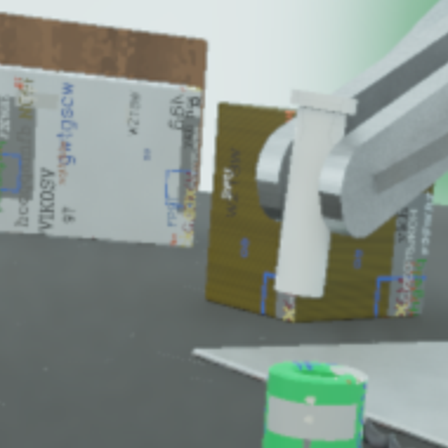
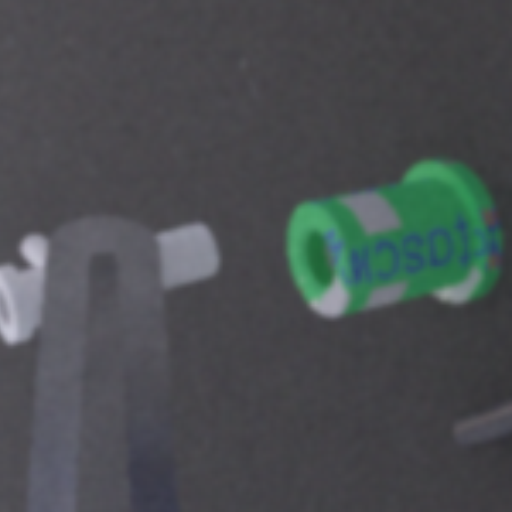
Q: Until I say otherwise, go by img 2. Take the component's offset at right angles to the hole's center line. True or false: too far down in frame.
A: False
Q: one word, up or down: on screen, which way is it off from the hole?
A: up
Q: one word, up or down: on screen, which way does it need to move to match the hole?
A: down
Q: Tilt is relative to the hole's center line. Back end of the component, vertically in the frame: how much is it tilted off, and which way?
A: 3°, down
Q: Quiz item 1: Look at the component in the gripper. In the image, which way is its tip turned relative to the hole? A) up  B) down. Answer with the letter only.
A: A
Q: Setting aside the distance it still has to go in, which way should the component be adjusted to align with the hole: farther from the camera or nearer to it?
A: Nearer
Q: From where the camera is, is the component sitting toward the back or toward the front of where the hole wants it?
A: back
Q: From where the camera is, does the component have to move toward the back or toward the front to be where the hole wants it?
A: front
